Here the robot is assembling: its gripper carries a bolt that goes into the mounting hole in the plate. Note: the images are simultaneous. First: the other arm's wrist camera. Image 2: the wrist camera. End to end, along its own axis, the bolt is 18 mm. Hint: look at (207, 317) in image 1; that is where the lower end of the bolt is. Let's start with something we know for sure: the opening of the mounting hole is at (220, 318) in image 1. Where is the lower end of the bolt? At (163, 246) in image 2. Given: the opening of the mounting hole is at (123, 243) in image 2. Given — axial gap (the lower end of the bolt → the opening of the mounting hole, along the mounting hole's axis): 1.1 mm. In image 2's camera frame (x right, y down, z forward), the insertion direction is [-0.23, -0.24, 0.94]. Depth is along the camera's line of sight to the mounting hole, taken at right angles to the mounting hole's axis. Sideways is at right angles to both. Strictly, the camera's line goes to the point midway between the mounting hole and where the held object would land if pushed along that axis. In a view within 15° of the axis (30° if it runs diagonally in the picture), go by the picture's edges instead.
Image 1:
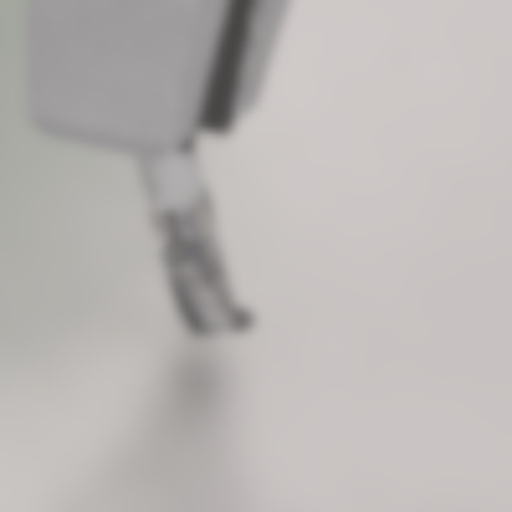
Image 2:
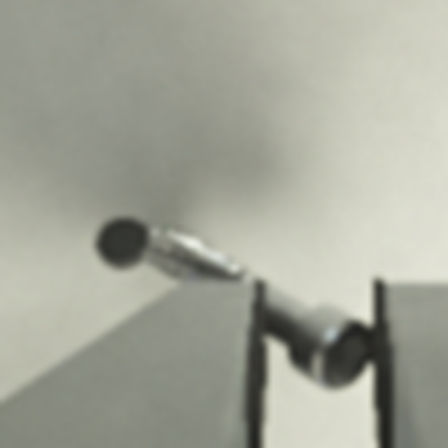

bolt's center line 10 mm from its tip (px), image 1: (171, 174)
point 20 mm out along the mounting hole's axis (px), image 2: (180, 357)
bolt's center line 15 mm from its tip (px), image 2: (311, 335)
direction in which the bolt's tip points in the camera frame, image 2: [-0.62, -0.29, 0.73]
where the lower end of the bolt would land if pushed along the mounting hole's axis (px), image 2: (160, 241)
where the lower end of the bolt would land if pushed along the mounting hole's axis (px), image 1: (206, 337)
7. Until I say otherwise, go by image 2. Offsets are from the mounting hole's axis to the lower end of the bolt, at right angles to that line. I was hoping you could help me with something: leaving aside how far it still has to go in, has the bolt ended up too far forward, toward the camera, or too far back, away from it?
back
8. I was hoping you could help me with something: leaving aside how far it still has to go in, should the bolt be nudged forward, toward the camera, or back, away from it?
forward
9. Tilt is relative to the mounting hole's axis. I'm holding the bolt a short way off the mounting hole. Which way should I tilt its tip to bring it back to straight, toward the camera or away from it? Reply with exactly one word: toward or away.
away
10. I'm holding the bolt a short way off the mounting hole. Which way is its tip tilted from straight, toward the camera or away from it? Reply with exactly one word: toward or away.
toward
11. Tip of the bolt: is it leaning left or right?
Left.
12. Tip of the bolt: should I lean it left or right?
Right.
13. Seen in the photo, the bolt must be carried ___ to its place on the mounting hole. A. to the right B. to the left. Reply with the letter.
B
